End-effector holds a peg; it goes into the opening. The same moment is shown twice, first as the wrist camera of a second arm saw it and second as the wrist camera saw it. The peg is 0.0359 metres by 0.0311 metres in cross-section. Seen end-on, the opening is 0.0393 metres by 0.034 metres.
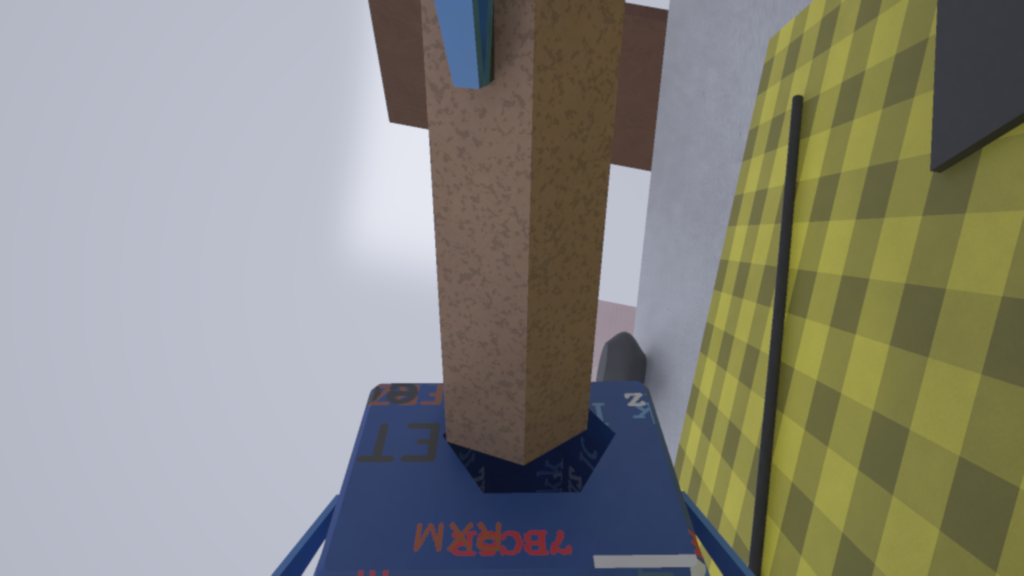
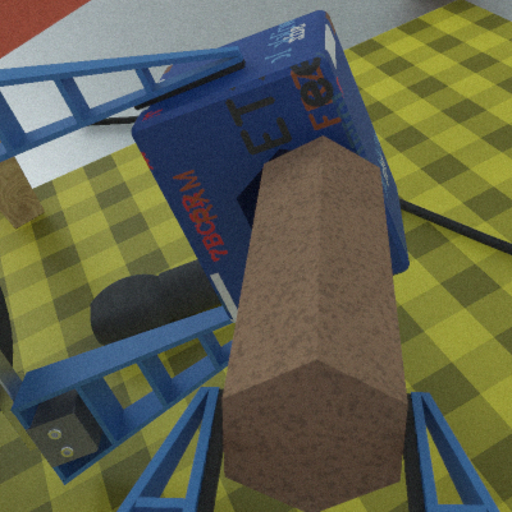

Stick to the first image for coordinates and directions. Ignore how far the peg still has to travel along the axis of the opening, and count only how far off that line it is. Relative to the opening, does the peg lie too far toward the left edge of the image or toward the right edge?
It lies too far toward the left edge.

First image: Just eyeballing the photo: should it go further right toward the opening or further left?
It should go further right.

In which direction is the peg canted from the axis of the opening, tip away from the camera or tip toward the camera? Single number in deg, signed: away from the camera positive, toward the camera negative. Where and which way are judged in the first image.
1

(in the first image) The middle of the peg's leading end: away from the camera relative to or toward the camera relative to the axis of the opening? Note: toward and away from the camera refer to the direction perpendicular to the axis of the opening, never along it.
Away

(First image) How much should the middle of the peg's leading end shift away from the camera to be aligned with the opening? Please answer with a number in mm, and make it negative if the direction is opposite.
-5.7

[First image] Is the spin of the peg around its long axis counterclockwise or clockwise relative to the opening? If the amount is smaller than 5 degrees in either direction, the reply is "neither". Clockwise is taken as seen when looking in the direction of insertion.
Clockwise

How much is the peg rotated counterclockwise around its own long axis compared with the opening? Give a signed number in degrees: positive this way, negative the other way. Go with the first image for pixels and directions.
-23

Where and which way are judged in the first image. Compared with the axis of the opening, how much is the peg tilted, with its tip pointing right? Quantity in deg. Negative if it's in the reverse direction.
-1

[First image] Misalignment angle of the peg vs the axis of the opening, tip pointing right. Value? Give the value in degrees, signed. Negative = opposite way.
-1
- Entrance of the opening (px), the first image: (529,434)
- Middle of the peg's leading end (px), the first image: (512,408)
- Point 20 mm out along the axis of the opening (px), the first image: (530,362)
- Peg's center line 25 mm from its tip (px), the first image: (513,317)
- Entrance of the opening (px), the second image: (306,208)
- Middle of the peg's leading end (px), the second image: (321,195)
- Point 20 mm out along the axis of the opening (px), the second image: (304,246)
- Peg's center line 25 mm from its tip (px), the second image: (319,244)
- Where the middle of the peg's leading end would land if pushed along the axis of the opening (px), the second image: (321,190)
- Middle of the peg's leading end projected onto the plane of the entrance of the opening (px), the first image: (512,417)
